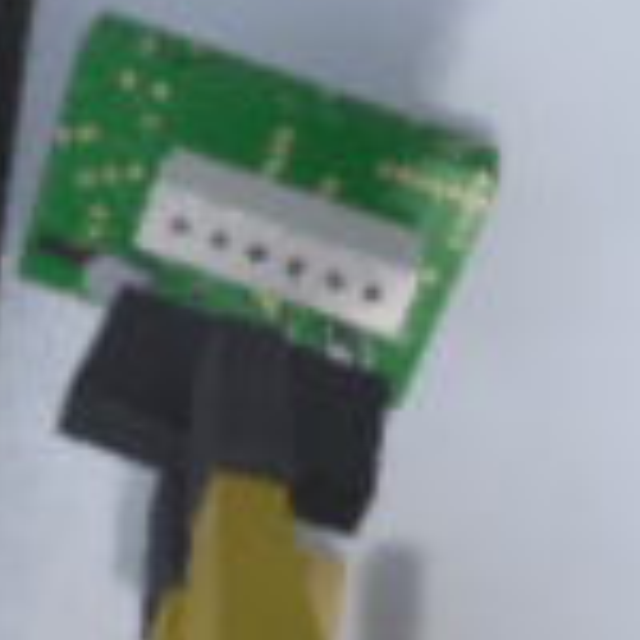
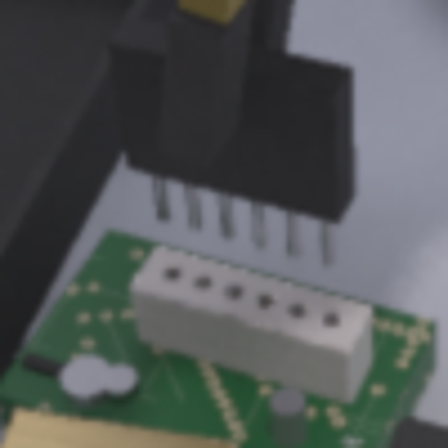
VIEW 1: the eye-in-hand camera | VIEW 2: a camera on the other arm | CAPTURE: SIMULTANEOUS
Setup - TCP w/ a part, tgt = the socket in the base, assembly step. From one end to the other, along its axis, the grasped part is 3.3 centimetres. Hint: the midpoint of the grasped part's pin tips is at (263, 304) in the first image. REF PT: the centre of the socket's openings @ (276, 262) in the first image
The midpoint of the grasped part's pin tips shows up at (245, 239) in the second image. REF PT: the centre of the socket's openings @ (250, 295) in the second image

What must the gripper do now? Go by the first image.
It's lined up and straight, so slide it straight in.
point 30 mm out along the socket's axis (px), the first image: (239, 390)
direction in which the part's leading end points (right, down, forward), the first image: [0.20, -0.29, 0.93]
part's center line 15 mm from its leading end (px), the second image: (237, 160)
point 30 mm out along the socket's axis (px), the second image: (237, 140)
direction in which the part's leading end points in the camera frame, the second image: [0.06, 0.67, 0.74]
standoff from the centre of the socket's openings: 11 mm
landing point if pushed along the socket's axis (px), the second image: (249, 294)
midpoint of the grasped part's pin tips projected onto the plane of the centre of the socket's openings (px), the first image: (276, 260)
